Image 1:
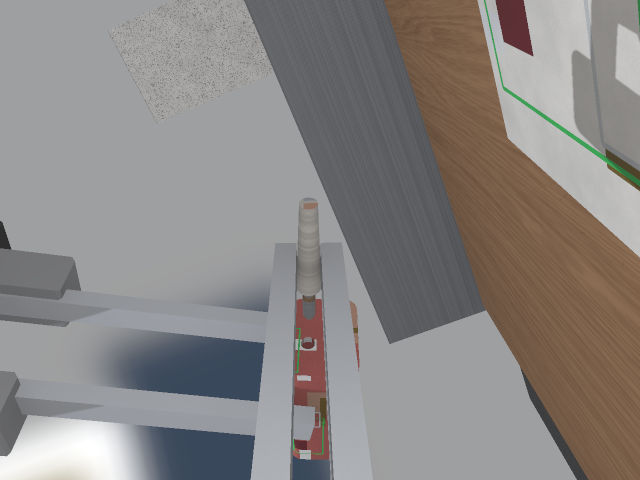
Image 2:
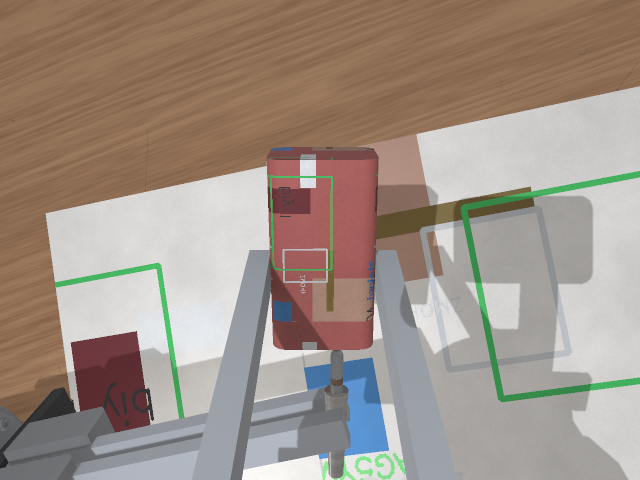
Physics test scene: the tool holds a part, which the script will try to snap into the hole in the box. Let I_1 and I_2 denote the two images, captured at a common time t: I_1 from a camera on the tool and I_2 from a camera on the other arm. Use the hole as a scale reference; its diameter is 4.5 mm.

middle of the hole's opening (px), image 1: (308, 342)
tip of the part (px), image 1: (309, 316)
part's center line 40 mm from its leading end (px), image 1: (308, 222)
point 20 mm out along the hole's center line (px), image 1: (307, 301)
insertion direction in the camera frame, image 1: [-0.01, 0.73, 0.69]
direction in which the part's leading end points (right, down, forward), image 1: [-0.01, 0.73, 0.69]
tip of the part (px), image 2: (336, 349)
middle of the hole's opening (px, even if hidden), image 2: (312, 339)
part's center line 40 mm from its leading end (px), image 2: (336, 456)
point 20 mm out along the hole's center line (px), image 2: (313, 395)
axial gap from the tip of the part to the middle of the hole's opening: 4 mm
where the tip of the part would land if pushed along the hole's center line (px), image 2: (337, 338)
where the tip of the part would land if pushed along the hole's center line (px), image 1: (309, 323)

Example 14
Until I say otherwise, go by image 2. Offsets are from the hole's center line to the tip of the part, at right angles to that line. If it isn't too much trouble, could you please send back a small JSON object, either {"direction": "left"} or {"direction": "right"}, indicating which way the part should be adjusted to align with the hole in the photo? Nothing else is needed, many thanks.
{"direction": "left"}

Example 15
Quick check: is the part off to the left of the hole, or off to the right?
It's off to the right.
